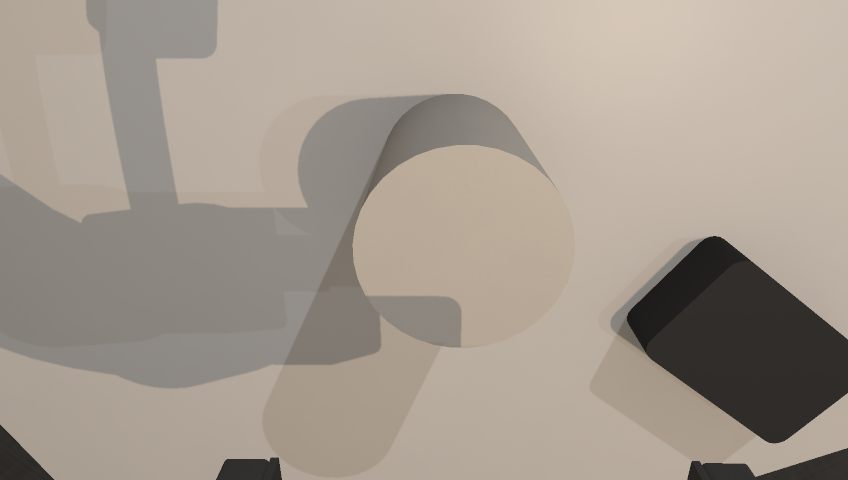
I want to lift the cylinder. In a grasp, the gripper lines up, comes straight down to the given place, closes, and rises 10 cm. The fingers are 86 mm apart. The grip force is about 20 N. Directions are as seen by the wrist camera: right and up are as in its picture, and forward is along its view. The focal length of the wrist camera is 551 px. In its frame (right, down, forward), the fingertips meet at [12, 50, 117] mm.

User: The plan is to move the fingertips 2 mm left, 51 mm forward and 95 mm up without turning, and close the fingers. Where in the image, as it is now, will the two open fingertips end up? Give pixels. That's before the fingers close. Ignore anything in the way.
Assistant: [317, 93] and [600, 91]

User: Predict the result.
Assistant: It slips out as the fingers close.

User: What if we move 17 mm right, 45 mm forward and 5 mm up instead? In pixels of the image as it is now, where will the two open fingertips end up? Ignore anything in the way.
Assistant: [378, 392] and [670, 394]

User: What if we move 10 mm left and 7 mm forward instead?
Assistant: [244, 460] and [625, 463]

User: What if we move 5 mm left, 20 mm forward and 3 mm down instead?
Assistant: [284, 452] and [629, 455]

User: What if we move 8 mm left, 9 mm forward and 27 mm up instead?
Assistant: [259, 337] and [633, 339]
